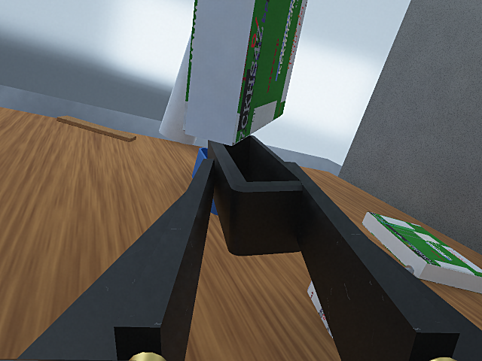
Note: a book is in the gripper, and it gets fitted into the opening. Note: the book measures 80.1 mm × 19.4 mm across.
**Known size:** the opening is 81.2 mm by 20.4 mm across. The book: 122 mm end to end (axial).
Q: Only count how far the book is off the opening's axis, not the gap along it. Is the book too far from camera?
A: No
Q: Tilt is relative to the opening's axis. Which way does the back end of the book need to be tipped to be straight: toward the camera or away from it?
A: The back end needs to be tipped away from the camera.
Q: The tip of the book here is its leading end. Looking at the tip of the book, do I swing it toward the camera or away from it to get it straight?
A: Toward
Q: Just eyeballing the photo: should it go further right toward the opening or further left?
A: It should go further right.
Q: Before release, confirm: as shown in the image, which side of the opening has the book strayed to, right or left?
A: Left
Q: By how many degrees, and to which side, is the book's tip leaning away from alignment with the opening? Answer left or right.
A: 7 degrees, left
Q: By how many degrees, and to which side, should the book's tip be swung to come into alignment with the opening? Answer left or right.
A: 7 degrees, right
